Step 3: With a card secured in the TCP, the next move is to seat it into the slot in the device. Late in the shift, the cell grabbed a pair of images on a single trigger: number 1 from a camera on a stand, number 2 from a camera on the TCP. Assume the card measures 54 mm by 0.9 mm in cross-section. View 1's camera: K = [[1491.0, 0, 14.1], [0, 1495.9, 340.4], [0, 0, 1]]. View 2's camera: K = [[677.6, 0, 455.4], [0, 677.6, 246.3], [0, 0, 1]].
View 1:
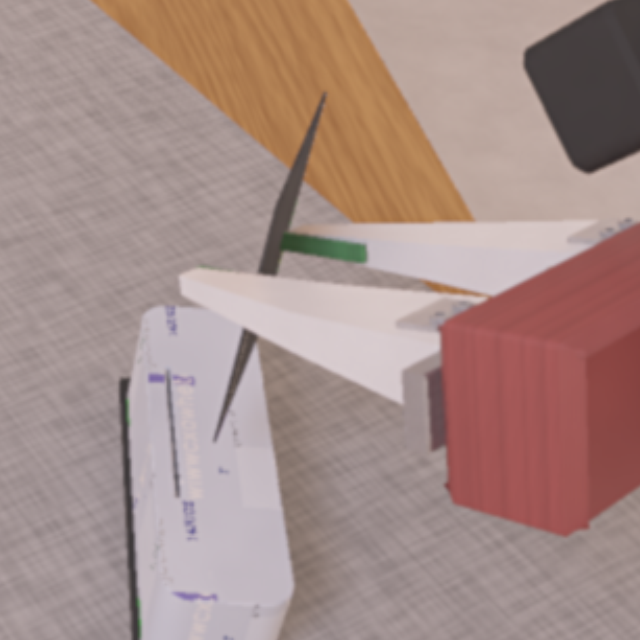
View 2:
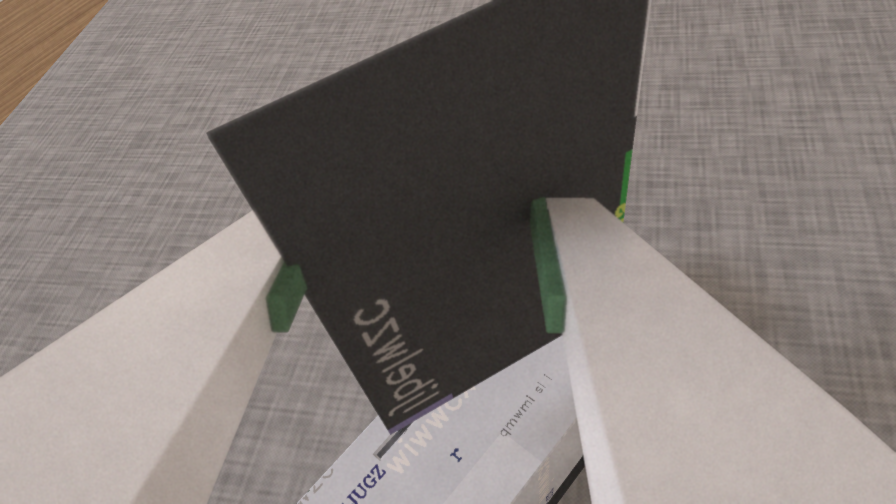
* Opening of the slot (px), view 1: (173, 429)
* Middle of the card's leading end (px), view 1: (238, 381)
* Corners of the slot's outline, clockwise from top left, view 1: (165, 369), (170, 369), (181, 494), (176, 494)
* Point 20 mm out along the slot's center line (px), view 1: (183, 381)
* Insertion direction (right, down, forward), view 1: [-0.09, 0.74, 0.67]
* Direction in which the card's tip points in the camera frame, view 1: [-0.09, 0.72, 0.69]
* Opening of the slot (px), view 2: (455, 369)
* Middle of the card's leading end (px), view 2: (504, 366)
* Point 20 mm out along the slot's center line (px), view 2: (445, 329)
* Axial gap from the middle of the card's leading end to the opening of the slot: 21.3 mm
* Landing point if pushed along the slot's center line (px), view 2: (509, 407)
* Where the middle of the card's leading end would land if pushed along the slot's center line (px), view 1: (225, 432)

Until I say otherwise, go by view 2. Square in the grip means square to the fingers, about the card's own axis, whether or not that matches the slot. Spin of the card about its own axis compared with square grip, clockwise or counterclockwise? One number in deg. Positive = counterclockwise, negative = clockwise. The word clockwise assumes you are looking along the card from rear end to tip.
30

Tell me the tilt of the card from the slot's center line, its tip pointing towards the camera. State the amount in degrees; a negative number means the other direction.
-1

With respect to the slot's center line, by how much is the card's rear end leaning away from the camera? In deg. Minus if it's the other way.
-1

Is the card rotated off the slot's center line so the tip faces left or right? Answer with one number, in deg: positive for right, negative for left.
1

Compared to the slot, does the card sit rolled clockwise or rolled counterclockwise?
Clockwise

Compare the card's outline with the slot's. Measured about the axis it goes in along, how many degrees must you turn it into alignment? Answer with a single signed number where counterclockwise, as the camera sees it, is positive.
+20 degrees

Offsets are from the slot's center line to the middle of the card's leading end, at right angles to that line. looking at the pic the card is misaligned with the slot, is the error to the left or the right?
to the right

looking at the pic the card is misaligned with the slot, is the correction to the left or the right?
to the left

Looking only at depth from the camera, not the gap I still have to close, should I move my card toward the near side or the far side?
Toward the far side.

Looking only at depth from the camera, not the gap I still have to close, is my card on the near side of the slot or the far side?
It's on the near side.

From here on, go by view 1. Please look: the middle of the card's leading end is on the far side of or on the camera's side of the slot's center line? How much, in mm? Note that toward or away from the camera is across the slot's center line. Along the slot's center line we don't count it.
Far side, 4.4 mm
